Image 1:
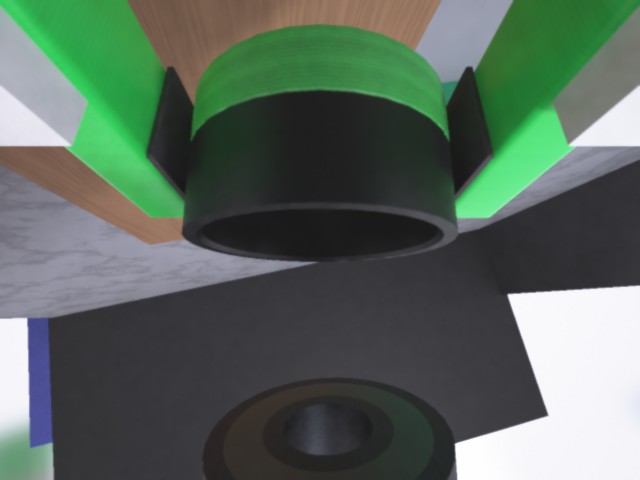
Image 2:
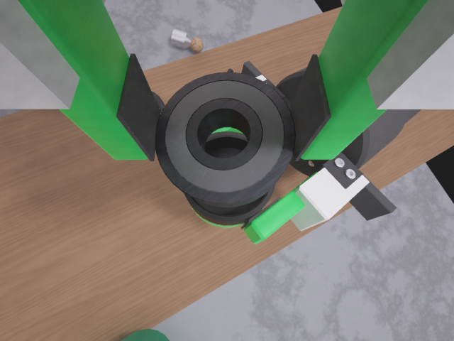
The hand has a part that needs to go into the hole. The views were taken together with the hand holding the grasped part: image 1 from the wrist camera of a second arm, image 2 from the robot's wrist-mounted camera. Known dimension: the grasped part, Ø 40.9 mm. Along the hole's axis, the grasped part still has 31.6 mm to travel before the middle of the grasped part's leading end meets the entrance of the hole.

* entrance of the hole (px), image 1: (320,244)
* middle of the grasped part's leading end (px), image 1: (327,425)
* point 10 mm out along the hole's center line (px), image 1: (320,299)
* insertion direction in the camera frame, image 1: [0.00, -0.98, 0.21]
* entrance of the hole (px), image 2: (228,172)
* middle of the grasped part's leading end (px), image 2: (226,148)
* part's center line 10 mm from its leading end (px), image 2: (224,136)
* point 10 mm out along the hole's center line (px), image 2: (229,164)
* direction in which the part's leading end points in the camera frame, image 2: [0.07, 0.23, 0.97]
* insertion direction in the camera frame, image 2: [-0.03, 0.37, 0.93]
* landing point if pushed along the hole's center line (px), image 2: (224,178)
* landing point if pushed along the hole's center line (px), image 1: (326,247)
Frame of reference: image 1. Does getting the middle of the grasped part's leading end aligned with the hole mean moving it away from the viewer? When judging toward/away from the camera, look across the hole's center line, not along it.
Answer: no
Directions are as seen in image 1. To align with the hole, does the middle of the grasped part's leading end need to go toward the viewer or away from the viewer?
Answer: toward
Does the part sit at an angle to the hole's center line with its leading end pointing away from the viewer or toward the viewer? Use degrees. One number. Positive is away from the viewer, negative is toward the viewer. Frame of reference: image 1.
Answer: -9.5
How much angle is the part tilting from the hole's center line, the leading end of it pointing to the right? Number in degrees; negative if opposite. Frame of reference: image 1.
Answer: -2.9
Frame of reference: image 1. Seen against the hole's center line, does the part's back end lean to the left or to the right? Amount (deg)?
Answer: right, 2.9 degrees
